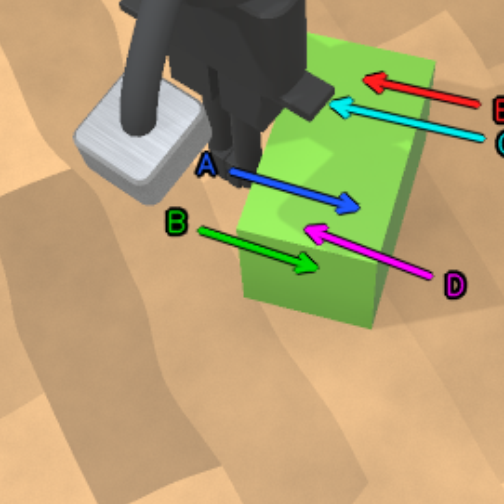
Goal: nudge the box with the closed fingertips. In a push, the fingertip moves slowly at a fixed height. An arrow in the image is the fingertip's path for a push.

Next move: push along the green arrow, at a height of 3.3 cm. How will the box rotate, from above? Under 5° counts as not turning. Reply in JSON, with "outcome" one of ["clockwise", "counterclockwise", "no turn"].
{"outcome": "counterclockwise"}
